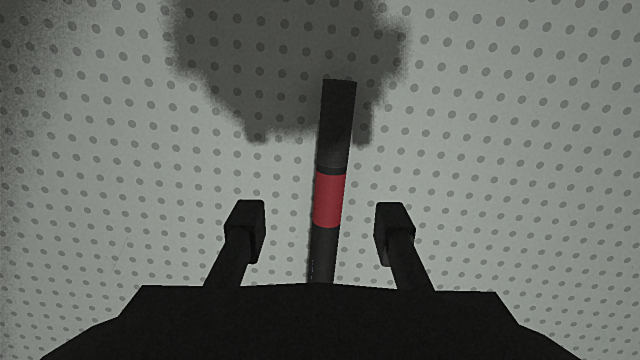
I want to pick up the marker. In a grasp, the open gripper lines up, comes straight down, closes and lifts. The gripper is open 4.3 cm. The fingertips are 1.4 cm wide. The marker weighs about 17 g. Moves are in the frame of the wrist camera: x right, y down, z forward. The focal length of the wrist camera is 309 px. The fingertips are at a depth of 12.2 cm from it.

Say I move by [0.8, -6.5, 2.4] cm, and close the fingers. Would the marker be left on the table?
No.

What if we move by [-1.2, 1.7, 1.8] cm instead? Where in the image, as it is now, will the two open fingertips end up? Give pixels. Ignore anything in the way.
[246, 250] and [341, 252]

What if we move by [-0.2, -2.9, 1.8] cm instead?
[268, 149] and [363, 151]

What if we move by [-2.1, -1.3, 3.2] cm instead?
[234, 184] and [321, 186]

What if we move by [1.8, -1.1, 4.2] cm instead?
[312, 188] and [393, 190]
